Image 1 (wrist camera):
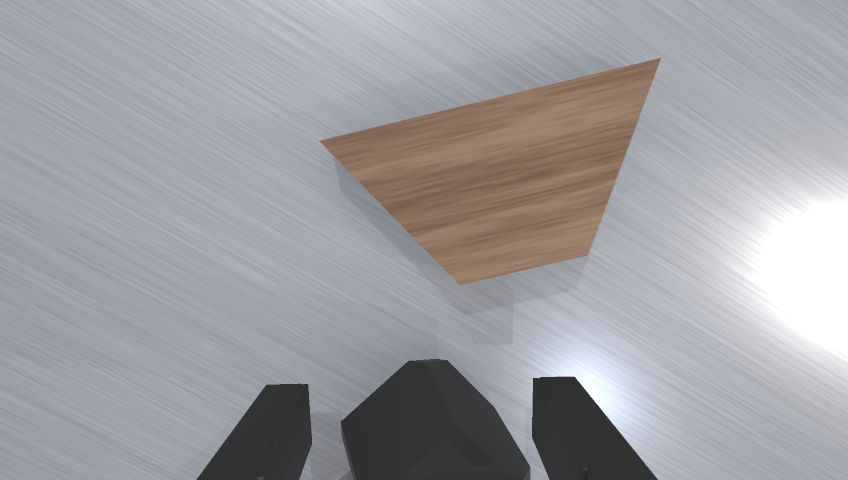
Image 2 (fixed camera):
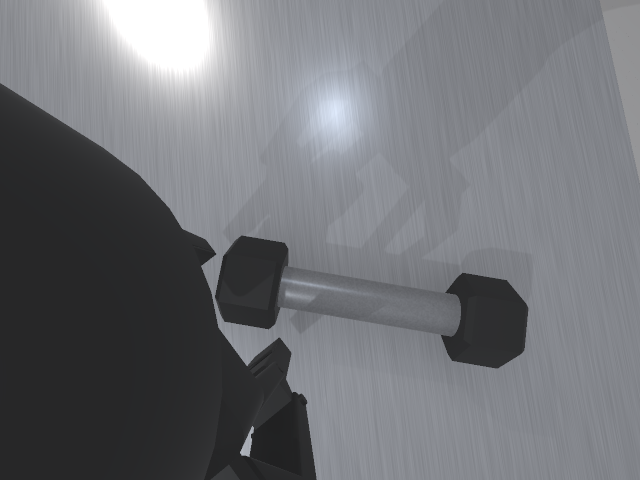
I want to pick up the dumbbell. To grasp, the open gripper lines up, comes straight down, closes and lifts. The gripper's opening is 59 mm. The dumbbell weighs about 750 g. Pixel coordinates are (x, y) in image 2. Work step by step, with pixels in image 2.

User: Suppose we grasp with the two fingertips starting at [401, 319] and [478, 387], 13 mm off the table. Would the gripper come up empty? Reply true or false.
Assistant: Way in: a finger hits the dumbbell at [418, 310].
Answer: true
